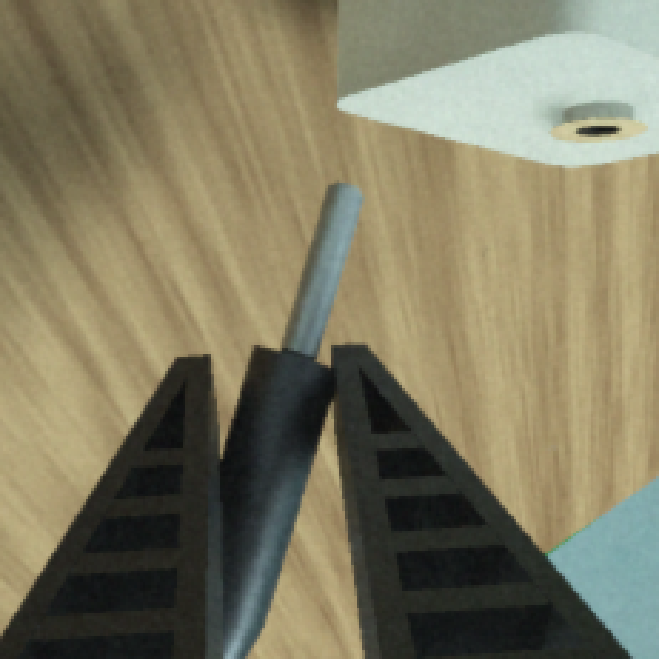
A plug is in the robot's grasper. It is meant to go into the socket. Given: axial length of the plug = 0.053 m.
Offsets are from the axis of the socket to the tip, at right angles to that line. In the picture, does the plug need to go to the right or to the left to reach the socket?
It needs to go to the right.
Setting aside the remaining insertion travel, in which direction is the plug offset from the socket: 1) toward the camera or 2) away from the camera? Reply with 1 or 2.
1
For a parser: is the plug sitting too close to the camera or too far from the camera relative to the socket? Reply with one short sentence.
It is too close to the camera.
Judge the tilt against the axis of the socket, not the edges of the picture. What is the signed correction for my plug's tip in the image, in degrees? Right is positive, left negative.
-15.4°
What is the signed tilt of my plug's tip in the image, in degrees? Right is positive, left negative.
15.4°
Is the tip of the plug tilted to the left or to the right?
The tip is tilted to the right.
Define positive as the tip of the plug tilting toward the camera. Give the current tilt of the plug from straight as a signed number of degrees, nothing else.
-3.7
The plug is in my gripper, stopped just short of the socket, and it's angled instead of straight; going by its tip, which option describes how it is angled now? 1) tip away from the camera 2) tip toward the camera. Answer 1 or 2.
1
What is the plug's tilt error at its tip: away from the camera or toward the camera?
The tip is off by 3.7° away from the camera.
